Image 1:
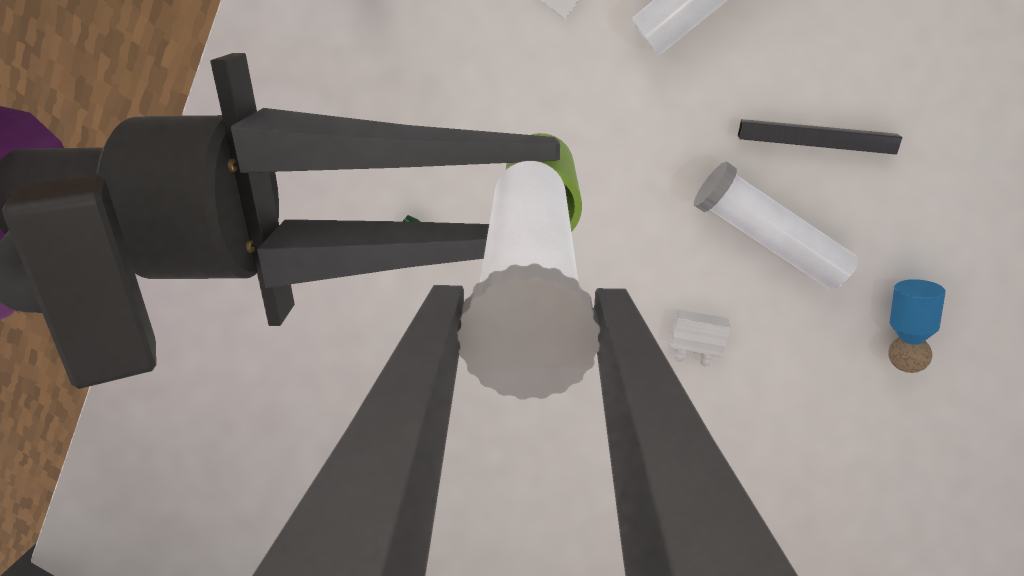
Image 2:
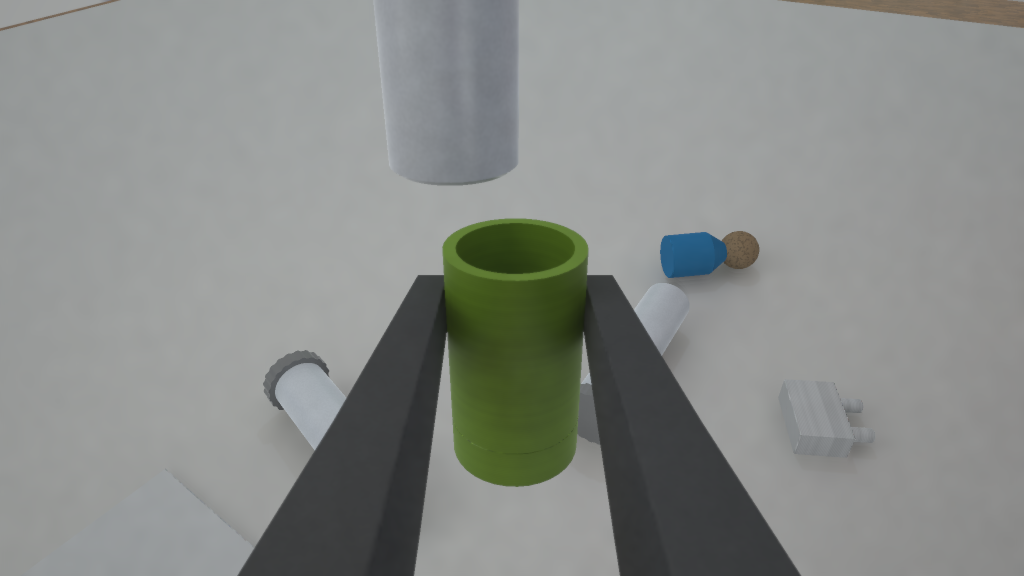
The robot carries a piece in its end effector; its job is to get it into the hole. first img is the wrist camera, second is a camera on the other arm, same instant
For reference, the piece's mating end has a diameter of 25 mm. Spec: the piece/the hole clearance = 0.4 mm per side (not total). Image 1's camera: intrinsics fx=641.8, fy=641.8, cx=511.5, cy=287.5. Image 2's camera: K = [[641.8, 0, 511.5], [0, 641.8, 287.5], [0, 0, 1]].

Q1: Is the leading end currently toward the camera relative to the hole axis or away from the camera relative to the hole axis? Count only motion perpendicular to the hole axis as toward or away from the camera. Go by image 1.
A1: toward
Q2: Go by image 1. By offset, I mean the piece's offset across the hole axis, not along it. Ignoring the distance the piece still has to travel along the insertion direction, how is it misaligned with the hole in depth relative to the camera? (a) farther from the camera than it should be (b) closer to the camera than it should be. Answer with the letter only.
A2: b
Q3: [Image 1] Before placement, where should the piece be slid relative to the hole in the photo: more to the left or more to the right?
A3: It should be slid more to the right.
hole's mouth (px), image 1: x=541, y=207
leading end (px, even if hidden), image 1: x=530, y=194
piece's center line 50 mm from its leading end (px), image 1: x=529, y=252
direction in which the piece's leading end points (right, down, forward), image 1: [0.03, -0.46, 0.89]
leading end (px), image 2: x=454, y=166
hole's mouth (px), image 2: x=515, y=246
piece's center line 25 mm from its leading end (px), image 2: x=448, y=28
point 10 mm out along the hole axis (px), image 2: x=515, y=202
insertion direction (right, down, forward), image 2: [0.00, 0.88, 0.48]
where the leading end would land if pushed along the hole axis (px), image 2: x=458, y=255
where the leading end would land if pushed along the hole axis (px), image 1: x=530, y=178
